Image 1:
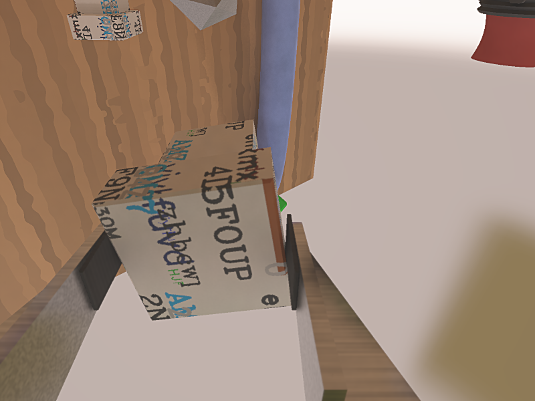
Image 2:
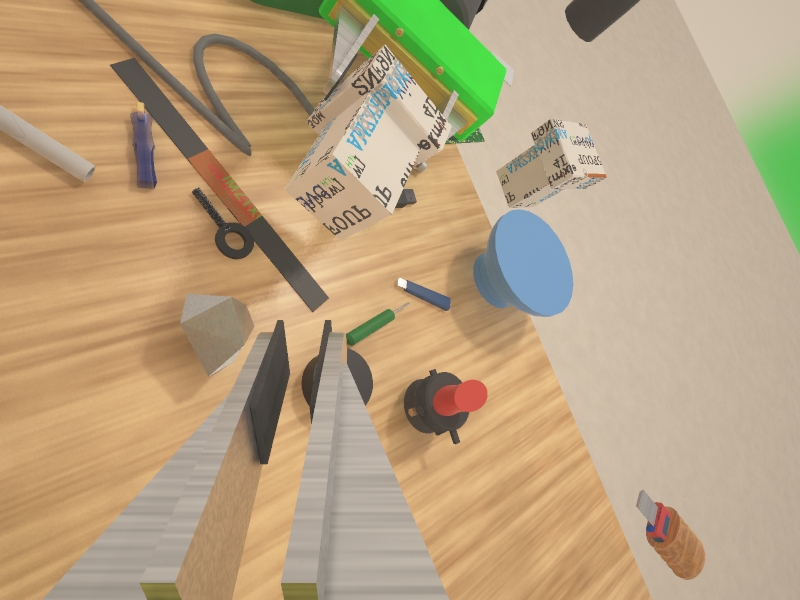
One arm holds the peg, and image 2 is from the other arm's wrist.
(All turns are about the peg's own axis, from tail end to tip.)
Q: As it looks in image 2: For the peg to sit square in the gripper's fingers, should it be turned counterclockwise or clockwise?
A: Counterclockwise

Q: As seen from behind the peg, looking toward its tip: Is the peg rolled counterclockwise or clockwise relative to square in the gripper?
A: Counterclockwise

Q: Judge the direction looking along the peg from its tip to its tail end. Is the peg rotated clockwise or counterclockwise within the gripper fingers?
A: Clockwise
